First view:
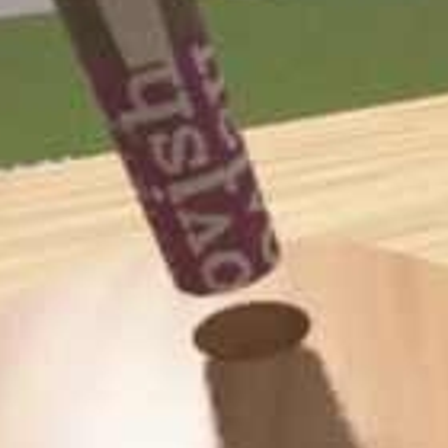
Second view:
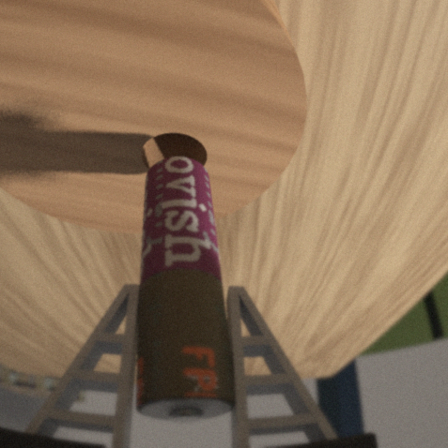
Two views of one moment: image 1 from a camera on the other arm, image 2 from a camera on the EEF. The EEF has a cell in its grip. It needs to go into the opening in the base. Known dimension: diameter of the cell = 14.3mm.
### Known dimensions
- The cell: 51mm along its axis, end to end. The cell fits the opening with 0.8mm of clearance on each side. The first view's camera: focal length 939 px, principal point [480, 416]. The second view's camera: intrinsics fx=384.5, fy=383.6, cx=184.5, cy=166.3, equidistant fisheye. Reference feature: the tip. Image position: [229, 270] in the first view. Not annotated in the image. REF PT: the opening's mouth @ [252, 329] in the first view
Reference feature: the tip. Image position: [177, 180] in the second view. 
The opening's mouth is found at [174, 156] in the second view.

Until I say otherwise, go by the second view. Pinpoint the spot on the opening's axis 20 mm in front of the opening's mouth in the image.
[170, 226]

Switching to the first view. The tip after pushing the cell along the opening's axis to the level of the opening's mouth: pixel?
[240, 327]

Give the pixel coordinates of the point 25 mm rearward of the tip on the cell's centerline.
[155, 77]

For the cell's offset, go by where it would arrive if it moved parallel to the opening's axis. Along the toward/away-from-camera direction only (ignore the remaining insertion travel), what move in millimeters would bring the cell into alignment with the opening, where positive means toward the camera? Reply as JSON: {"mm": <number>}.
{"mm": 0.9}

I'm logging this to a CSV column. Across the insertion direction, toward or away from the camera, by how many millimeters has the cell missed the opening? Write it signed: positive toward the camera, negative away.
-0.9

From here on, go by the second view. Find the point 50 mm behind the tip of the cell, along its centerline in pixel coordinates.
[186, 411]

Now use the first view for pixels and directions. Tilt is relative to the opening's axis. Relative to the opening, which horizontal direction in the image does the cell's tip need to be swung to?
Left

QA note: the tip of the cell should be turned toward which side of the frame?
Left

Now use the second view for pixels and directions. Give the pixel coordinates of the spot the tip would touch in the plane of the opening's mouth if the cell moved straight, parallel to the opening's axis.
[178, 153]

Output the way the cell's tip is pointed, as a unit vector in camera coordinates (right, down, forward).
[-0.04, -0.63, 0.77]

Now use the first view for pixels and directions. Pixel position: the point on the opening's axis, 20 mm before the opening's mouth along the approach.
[225, 188]
